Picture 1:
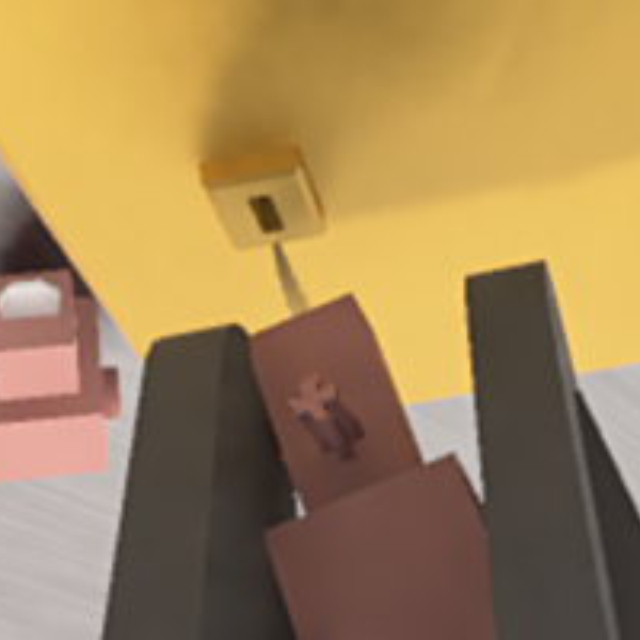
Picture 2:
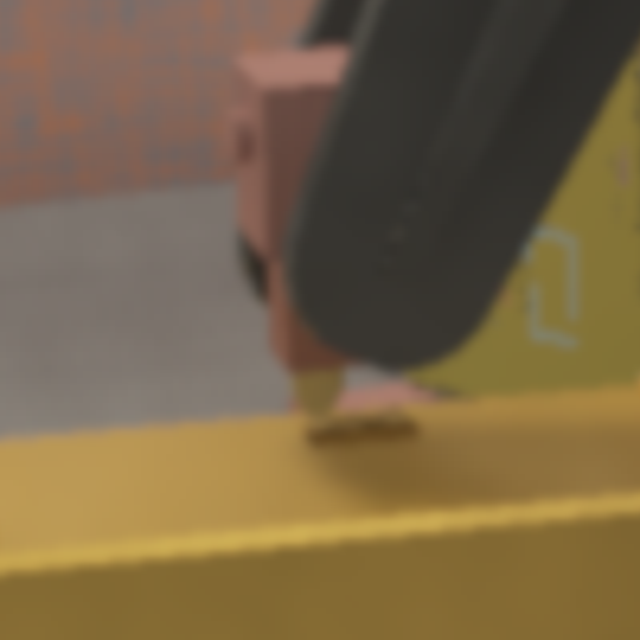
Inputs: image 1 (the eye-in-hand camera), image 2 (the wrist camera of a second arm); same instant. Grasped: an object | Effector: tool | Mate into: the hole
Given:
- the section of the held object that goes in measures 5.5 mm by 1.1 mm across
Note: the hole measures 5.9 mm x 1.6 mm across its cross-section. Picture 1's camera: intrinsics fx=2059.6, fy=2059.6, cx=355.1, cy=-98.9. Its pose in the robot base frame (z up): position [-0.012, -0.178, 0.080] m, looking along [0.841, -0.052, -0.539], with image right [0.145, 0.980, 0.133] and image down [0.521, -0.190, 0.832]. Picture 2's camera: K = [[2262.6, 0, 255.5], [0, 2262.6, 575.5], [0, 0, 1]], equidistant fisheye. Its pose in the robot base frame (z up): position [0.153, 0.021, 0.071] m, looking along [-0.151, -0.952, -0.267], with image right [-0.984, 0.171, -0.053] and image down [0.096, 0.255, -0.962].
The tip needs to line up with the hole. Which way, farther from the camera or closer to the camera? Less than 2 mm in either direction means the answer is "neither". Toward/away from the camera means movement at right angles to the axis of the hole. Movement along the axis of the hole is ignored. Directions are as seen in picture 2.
neither
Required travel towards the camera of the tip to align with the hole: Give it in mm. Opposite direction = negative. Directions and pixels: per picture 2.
-1
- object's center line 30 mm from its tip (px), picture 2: (312, 121)
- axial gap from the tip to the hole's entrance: 1 mm
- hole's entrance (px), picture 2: (360, 418)
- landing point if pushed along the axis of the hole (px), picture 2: (318, 421)
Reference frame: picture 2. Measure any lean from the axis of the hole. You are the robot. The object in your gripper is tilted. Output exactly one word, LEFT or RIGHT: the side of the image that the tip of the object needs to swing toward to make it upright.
RIGHT
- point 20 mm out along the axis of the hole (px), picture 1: (304, 528)
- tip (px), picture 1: (279, 249)
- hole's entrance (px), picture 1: (266, 214)
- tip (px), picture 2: (318, 414)
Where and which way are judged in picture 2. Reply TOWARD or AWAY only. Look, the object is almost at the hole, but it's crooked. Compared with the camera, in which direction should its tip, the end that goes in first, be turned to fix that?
TOWARD
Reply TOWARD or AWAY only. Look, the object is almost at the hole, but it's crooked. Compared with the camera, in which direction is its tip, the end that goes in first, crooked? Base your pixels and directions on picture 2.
AWAY
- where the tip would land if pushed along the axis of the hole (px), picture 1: (278, 239)
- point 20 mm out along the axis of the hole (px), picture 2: (351, 217)
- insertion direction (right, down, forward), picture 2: [0.05, 0.96, 0.27]
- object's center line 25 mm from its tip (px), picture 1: (415, 620)
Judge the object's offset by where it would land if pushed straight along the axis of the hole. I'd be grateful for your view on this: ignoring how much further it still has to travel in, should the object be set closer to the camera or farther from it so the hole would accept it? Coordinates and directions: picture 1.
closer
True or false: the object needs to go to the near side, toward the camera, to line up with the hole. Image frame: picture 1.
True
